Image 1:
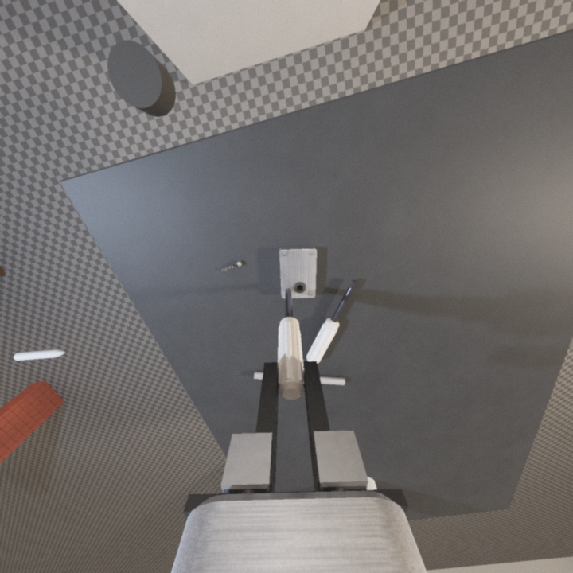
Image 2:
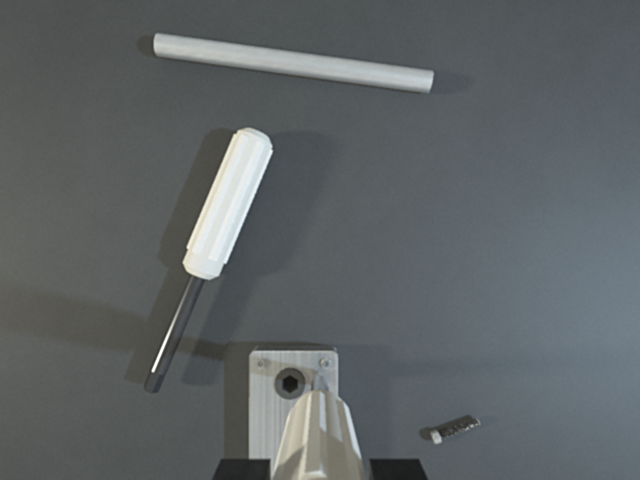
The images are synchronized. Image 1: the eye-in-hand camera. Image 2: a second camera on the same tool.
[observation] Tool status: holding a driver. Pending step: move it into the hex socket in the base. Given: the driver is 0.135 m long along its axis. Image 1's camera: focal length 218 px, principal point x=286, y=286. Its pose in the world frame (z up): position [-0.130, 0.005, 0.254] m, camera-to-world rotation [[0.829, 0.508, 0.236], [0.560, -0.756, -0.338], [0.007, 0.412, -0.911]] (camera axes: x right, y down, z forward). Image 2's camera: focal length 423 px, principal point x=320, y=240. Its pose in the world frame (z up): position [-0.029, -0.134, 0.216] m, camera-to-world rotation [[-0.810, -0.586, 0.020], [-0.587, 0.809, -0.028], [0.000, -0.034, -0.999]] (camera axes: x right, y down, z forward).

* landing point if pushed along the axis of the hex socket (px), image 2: x=319, y=379
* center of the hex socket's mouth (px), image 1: x=299, y=287
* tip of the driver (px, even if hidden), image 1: x=288, y=290
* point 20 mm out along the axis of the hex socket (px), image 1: x=301, y=295
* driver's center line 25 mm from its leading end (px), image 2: x=319, y=392

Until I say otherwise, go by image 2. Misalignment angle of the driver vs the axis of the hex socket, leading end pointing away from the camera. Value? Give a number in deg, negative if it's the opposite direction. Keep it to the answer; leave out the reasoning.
6

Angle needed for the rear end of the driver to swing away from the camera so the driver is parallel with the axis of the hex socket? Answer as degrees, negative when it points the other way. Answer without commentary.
6
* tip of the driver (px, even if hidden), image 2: x=319, y=379
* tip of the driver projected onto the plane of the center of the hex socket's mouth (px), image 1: x=288, y=290

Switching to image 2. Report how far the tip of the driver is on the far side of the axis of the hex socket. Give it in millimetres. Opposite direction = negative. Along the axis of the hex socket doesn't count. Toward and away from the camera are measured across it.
-4
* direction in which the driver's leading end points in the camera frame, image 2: [0.00, 0.13, 0.99]
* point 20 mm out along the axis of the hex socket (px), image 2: x=286, y=398
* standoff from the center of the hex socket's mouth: 1 mm
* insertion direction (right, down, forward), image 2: [0.00, 0.03, 1.00]
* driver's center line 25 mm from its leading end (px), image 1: x=288, y=302
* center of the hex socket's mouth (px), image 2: x=289, y=384
